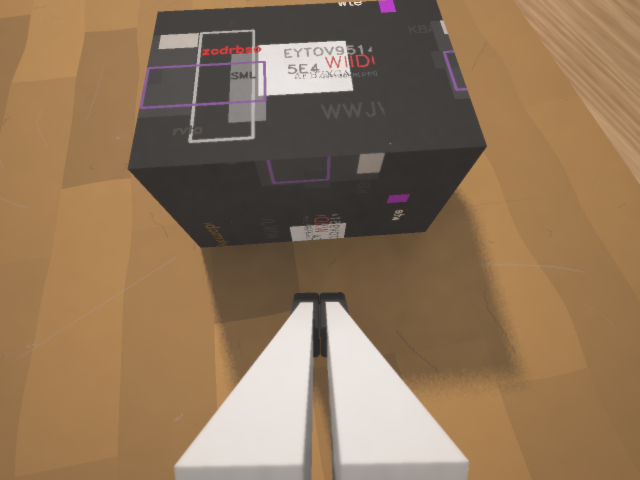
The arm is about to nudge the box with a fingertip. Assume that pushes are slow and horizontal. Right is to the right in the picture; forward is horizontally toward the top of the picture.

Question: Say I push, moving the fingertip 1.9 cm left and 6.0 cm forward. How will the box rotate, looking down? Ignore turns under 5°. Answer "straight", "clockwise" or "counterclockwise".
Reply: clockwise

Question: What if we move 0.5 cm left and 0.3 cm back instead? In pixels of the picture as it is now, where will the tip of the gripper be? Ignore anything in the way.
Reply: [307, 311]

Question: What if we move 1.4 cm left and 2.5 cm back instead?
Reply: [285, 367]
